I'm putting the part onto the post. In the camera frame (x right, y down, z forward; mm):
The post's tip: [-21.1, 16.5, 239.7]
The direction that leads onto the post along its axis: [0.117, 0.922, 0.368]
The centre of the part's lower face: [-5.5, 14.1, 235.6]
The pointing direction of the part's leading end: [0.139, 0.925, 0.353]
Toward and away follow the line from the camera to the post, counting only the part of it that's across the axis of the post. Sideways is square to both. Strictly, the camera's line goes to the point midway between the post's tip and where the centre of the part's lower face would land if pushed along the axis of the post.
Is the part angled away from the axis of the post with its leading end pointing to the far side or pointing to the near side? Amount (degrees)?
1° to the near side

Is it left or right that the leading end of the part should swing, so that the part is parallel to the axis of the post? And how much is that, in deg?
1° left

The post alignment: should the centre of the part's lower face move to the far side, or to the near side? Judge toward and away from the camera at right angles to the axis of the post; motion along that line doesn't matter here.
Far side

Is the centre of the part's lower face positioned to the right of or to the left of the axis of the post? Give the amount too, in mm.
15.5 mm right
